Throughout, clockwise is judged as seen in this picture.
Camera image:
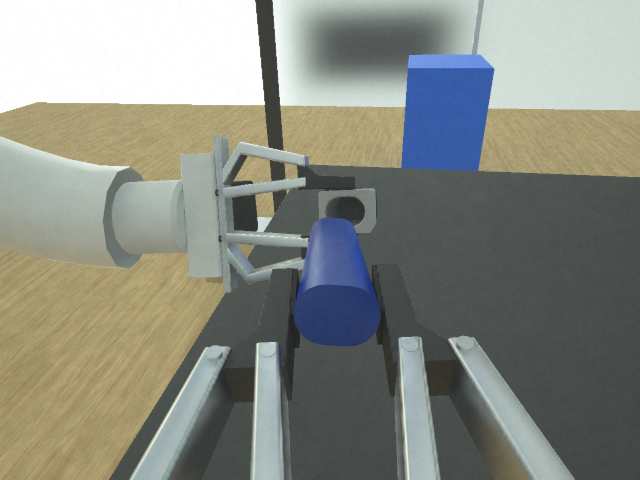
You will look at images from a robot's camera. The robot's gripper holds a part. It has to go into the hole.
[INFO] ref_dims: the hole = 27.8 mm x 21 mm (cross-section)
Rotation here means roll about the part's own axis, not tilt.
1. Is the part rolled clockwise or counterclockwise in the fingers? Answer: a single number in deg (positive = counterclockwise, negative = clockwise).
-6.4
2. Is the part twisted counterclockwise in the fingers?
No
